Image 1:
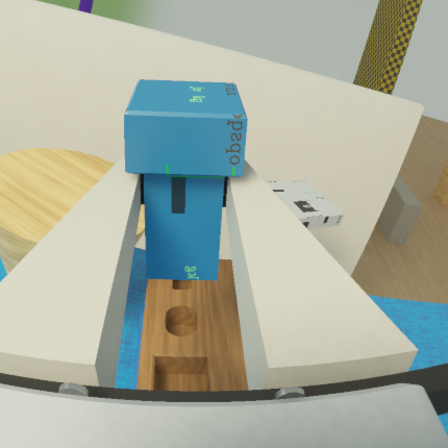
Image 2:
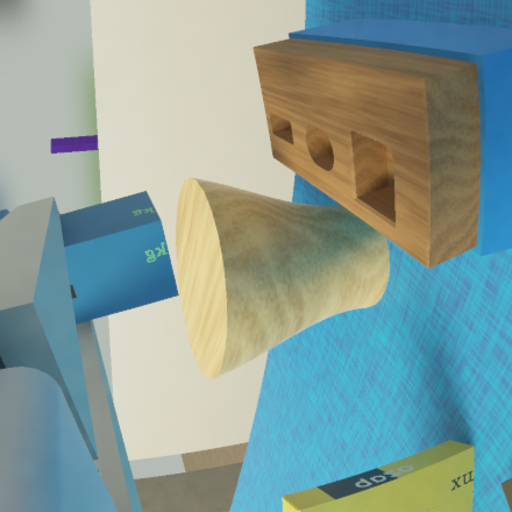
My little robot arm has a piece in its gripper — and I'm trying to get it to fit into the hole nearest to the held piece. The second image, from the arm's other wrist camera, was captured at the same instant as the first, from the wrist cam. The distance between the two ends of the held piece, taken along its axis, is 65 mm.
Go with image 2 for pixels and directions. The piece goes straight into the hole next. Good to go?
Yes. It's lined up and straight, so slide it straight in.
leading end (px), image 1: [182, 258]
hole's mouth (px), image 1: [181, 375]
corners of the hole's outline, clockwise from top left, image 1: [154, 354], [207, 355], [210, 396], [152, 395]
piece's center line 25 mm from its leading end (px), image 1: [183, 202]
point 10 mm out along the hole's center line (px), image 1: [181, 363]
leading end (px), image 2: [162, 241]
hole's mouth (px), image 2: [371, 176]
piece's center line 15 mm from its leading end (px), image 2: [114, 254]
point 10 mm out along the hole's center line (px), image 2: [346, 184]
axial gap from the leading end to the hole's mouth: 74 mm
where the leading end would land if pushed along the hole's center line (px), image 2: [371, 175]
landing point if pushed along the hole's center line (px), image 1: [181, 375]
